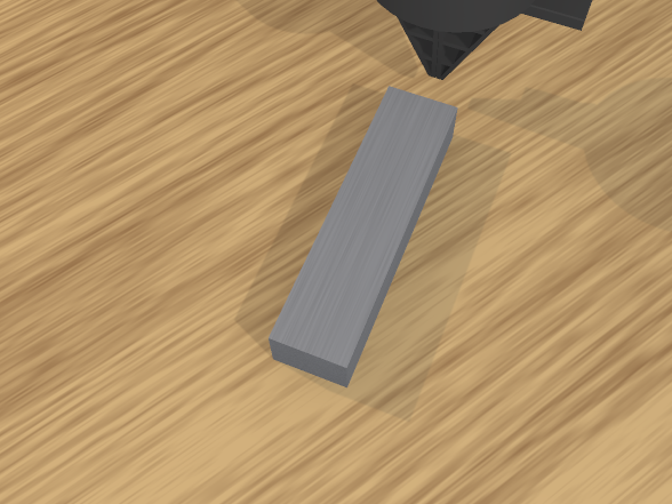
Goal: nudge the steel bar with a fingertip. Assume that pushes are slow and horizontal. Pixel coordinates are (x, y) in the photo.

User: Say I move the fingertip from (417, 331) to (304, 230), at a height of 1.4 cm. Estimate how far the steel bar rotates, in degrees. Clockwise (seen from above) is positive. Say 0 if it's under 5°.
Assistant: 38
